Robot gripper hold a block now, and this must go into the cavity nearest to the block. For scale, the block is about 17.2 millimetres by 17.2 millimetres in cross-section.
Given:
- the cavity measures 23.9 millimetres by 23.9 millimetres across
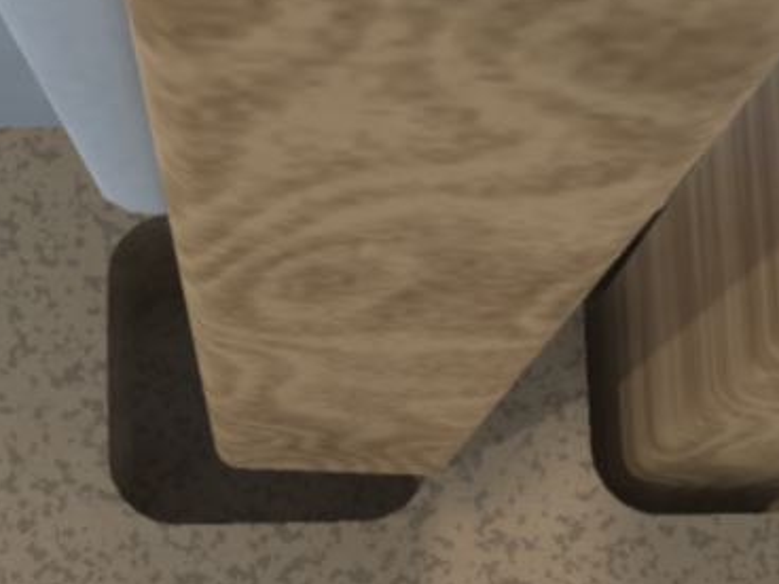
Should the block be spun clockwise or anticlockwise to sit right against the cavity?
anticlockwise
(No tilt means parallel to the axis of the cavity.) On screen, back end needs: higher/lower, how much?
Higher, 2°
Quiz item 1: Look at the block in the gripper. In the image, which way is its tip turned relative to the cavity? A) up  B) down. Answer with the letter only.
A
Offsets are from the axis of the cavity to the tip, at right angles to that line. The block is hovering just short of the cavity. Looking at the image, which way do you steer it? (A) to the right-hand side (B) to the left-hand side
B
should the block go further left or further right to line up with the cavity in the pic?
further left
